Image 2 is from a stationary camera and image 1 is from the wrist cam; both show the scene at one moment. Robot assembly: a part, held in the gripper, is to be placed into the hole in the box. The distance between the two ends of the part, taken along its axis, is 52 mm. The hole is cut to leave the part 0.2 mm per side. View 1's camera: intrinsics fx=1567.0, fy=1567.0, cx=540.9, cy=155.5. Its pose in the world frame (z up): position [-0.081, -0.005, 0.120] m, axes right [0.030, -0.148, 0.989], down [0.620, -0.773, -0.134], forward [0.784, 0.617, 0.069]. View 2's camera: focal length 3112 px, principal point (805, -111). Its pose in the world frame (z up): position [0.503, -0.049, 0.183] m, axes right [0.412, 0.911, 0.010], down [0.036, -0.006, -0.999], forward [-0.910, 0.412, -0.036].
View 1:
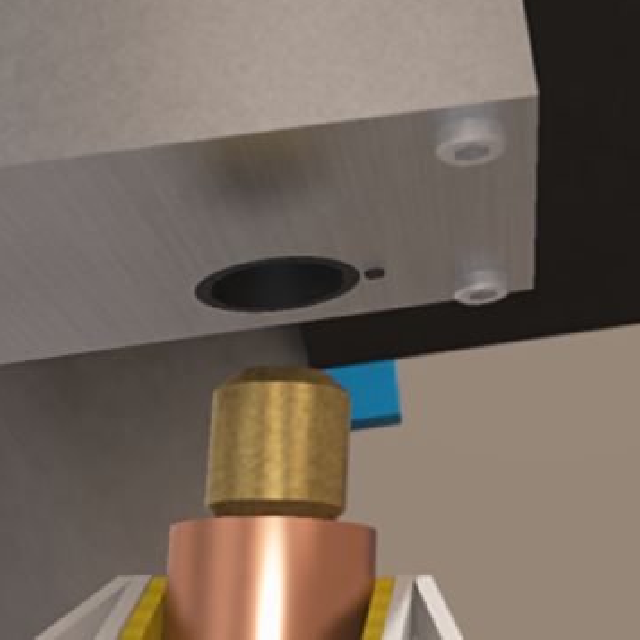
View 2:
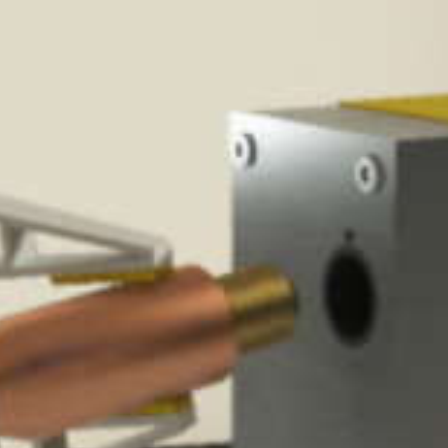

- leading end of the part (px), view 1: (284, 375)
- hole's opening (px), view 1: (278, 285)
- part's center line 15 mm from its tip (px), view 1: (274, 541)
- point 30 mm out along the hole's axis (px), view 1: (307, 602)
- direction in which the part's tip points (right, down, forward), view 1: [0.00, -0.94, 0.35]
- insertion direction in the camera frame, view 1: [-0.15, -0.91, 0.38]
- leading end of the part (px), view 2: (282, 299)
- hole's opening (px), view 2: (349, 296)
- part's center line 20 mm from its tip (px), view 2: (168, 334)
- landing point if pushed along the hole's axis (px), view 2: (339, 293)
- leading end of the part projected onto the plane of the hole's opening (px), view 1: (274, 275)
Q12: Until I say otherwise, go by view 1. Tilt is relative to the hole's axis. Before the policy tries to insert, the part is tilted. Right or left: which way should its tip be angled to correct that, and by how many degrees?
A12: Left, 8 degrees
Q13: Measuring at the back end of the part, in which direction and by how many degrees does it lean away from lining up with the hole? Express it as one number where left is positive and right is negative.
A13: +8°
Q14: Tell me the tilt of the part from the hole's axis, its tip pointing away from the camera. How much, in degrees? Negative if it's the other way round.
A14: -3
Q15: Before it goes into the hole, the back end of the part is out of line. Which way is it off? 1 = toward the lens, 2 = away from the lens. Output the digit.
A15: 2
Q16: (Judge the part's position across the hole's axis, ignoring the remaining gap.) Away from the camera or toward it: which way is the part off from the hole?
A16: toward
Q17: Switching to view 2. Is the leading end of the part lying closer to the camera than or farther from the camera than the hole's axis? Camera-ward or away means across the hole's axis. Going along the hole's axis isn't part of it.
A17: farther
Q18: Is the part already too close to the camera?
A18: No
